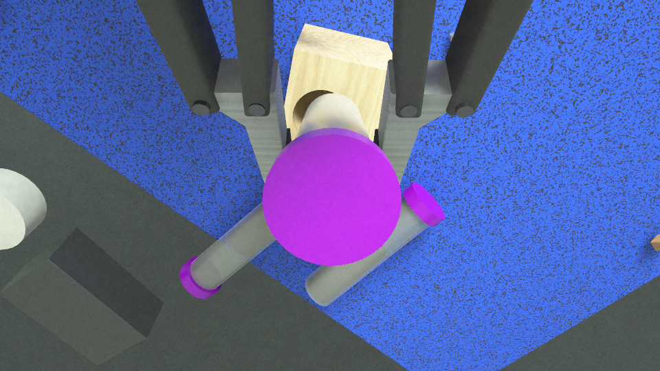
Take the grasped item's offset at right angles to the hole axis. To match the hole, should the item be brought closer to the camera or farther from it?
Farther
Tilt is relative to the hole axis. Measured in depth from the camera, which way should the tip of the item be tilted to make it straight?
Toward the camera
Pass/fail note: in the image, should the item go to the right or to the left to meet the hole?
To the left
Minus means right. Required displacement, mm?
6.0 mm
